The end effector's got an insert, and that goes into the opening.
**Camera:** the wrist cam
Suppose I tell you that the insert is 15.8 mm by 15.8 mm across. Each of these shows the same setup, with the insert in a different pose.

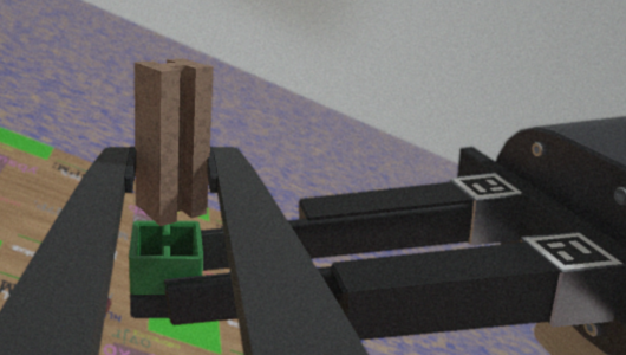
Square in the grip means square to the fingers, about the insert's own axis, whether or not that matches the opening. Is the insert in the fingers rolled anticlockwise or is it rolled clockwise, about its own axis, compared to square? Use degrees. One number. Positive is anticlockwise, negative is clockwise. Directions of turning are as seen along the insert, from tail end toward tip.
29
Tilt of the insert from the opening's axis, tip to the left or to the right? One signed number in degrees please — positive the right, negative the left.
0
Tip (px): [170, 209]
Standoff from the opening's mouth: 13.1 mm

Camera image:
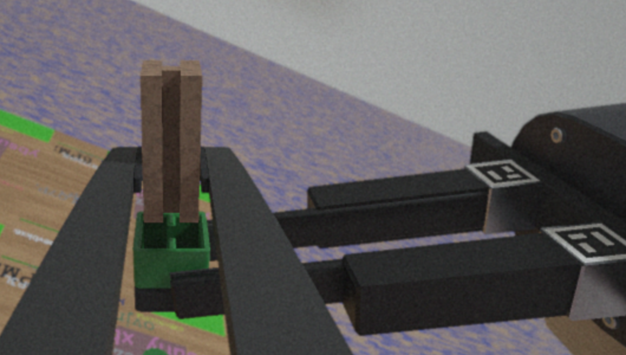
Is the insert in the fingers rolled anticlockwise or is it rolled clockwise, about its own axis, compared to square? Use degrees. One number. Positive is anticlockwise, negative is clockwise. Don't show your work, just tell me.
0
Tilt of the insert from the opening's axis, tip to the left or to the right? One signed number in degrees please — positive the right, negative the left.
0
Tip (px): [171, 208]
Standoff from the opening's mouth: 7.6 mm

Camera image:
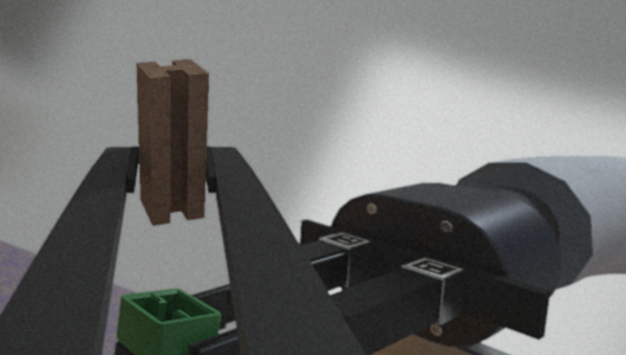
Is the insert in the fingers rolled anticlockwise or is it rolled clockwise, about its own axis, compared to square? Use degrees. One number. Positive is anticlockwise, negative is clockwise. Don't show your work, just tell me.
16
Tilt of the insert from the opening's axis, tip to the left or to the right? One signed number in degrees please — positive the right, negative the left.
6
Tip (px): [171, 208]
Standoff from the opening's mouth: 28.0 mm

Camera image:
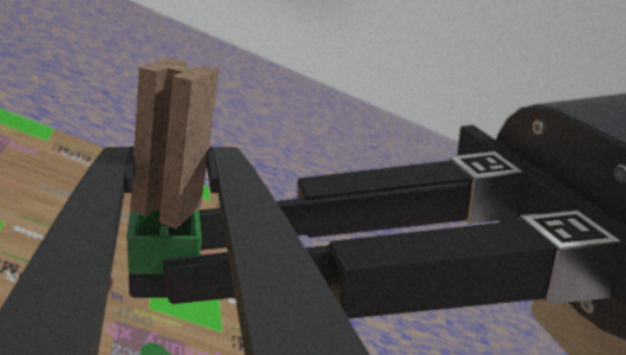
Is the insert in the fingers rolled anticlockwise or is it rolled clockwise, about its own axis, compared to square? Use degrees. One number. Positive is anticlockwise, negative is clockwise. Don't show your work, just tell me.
-31
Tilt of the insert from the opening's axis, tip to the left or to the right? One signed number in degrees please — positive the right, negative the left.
-5
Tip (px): [166, 208]
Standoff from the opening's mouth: 7.2 mm

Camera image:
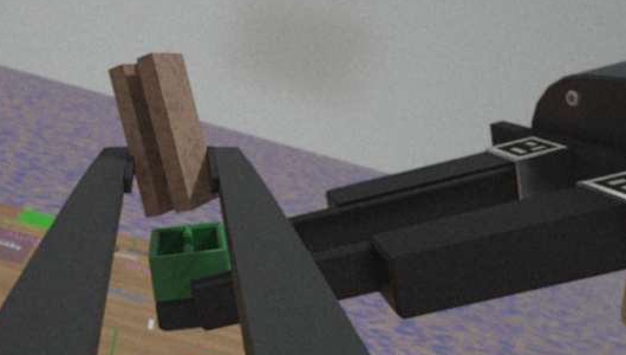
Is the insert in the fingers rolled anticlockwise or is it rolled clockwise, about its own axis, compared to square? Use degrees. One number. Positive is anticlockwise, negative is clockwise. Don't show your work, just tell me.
-33
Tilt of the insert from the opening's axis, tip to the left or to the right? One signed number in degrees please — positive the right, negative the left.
7
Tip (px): [182, 207]
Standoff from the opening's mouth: 10.5 mm

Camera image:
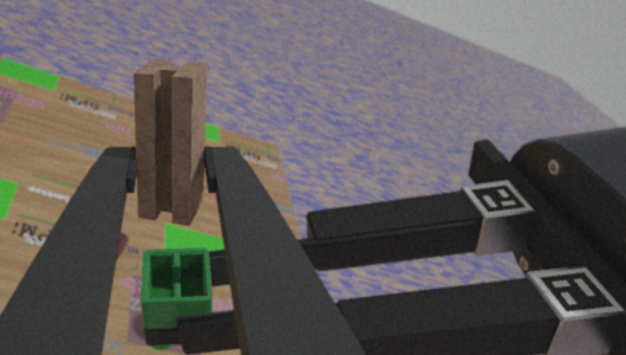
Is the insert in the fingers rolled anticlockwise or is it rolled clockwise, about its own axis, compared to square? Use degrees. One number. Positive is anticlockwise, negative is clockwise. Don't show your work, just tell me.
-17
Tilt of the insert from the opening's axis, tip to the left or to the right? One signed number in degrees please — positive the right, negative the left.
-3
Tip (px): [171, 208]
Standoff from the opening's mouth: 25.7 mm

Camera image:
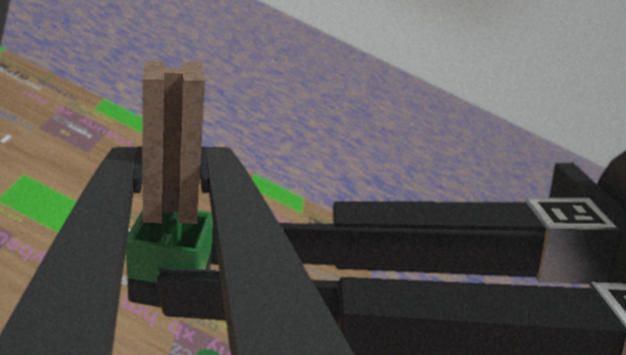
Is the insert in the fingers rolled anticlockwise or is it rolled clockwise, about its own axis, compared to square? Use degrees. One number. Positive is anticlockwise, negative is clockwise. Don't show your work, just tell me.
0
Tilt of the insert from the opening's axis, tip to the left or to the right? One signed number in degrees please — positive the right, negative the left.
-1
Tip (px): [169, 208]
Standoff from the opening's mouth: 5.3 mm

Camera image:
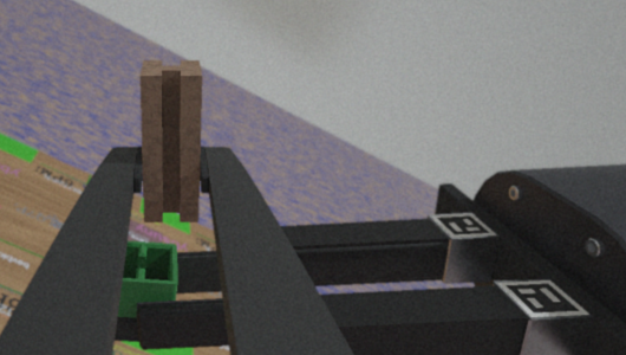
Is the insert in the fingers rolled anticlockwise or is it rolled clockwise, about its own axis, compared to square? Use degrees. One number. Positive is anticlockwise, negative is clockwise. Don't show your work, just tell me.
0
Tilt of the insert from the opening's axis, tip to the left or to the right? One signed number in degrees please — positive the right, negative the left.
4
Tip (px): [171, 208]
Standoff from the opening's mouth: 18.8 mm
